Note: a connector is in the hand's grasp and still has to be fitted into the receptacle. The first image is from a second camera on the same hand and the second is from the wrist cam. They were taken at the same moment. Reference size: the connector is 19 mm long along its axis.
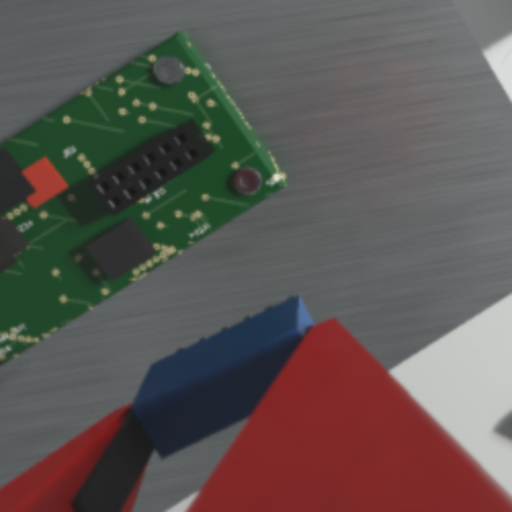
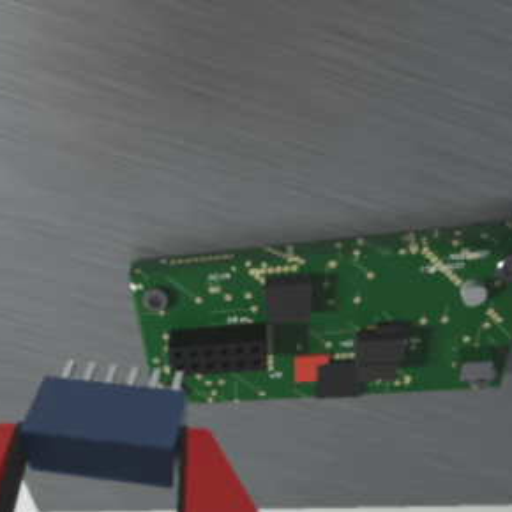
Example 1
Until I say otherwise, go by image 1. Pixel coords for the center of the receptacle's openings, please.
(148,170)

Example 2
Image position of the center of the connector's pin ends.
(242,334)

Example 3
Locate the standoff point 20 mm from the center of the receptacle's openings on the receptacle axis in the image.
(114,194)

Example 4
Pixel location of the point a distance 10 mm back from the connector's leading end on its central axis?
(236,363)

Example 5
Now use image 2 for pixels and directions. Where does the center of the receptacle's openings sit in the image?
(217,359)

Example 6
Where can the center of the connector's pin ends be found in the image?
(125,377)

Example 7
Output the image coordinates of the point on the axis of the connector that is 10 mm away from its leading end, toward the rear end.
(111,418)

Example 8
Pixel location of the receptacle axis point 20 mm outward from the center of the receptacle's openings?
(212,418)

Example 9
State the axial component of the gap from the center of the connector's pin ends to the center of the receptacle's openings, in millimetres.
39.7 mm

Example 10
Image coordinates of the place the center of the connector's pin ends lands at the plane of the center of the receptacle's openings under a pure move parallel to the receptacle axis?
(153,252)

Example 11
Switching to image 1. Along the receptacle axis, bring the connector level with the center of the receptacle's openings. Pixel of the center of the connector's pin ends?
(273,252)

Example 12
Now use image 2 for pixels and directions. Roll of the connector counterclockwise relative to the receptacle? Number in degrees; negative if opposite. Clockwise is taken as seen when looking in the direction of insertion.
-9

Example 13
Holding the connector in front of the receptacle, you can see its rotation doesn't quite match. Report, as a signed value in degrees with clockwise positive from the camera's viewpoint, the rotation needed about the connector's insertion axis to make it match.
-9 degrees

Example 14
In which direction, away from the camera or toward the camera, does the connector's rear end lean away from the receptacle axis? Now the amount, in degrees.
0 deg

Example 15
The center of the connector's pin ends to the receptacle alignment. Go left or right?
Right

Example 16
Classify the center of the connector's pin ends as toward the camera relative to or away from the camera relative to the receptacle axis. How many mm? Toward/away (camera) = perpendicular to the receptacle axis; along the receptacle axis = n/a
Toward, 23.3 mm
